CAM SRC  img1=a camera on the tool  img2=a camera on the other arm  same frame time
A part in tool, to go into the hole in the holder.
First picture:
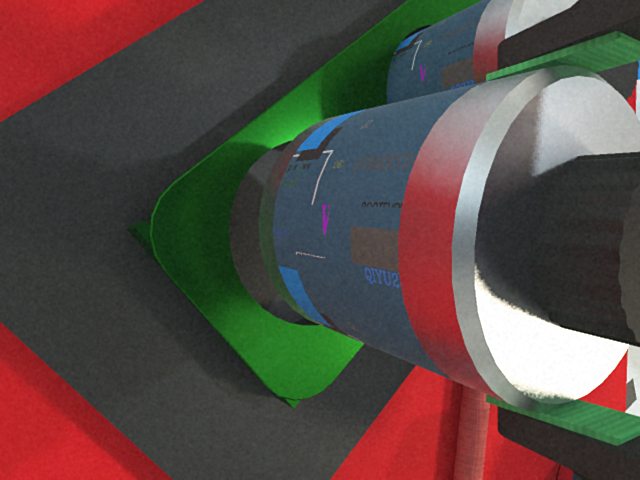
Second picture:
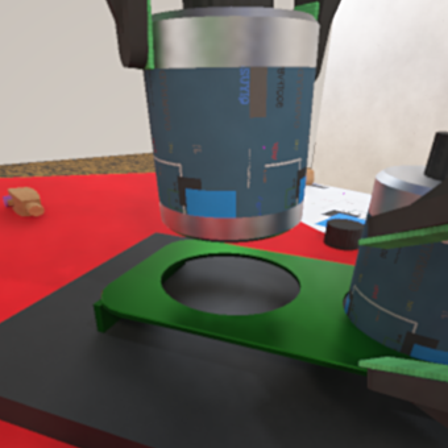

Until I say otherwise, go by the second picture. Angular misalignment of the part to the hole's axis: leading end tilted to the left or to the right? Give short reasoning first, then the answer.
Leading end at (232, 217)
50 mm back along its center line: (229, 66)
If it were straight, that would be at (239, 67)
The difference has a component of 10.0 px to the left
At about 3.09 px/mm, that's 10.0 / 3.09 = 3.2 mm
Its back end leans asin(3.2 / 50) = 4° that way, so its leading end points to the right
Answer: Right

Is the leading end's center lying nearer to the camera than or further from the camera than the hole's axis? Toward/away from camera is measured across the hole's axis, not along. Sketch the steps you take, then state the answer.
The second picture: leading end at (232, 217), hole at (231, 278)
The first picture: leading end at (350, 223), hole at (317, 232)
Let g be the gap along the axis, d the offset away from the second picture's camera, and s the offset to the right in the second picture
s ≈ -0.8 mm
In the second picture it looks 23.9 mm out along the axis: 0.9 g + 0.43 d = 23.9
In the first picture it looks 8.8 mm out along the axis: 0.53 g - 0.71 d + 0.46 s = 8.8
Solving: g = 24.1 mm, d = 5.1 mm
Answer: Further

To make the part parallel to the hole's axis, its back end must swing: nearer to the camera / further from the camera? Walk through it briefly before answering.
If it were straight, the part would be seen about 74° from end-on
It's seen about 71° from end-on
Its back end leans 74 - 71 = 3° nearer to the camera, so its leading end points further from the camera
Answer: Further

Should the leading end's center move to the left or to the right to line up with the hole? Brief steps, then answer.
Leading end at (232, 217), hole at (231, 278)
Gap along the axis ≈ 24.0 mm
Pushed straight in, it lands at (229, 273)
Its miss has a component of 1.9 px to the left
Scale that way ≈ 2.37 px/mm
Offset = 1.9 / 2.37 = 0.8 mm
Answer: Right
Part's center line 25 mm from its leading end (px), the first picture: (417, 228)
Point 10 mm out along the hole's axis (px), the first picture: (335, 231)
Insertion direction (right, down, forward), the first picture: [-0.54, 0.00, 0.84]
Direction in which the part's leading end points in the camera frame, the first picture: [-0.54, -0.08, 0.84]
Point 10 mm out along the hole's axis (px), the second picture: (232, 256)
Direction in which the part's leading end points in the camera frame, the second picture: [0.01, 0.85, 0.53]
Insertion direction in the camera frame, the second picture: [-0.05, 0.87, 0.49]
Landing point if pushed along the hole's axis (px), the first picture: (303, 225)
